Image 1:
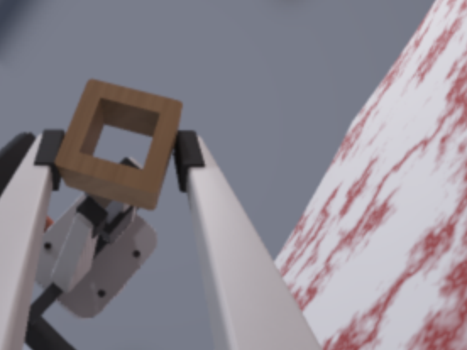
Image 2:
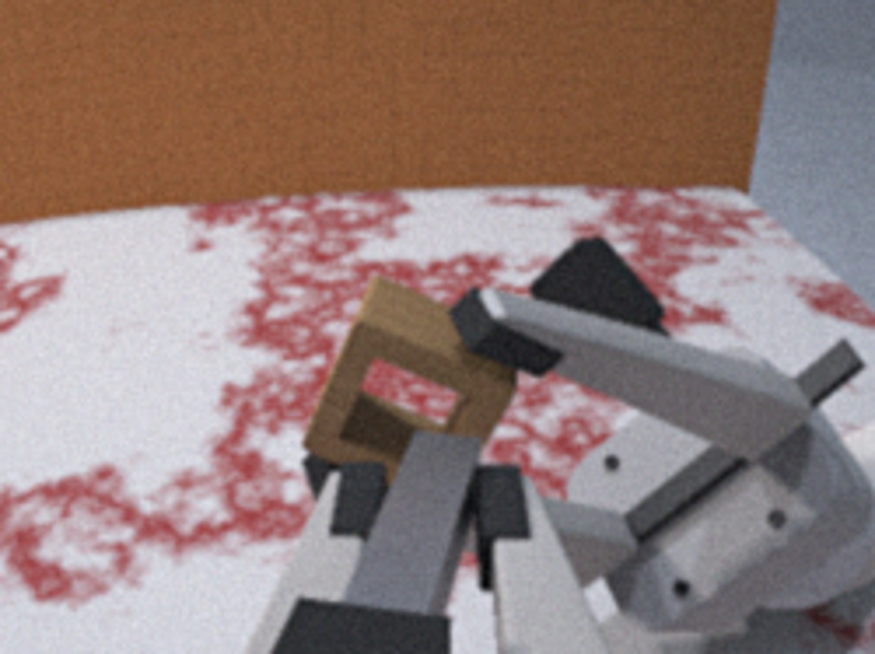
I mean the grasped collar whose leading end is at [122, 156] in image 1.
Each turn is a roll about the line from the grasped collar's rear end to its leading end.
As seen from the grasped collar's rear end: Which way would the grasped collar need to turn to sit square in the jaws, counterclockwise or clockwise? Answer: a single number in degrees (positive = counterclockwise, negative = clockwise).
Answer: 17
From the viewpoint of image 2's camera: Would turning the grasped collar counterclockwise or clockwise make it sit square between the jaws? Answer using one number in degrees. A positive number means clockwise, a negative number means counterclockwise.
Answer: 17
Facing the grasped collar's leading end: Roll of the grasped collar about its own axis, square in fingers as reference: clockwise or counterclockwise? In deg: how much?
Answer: 17 degrees counterclockwise
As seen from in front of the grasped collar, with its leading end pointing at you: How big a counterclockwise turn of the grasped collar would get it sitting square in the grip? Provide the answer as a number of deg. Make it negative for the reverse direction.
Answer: -17
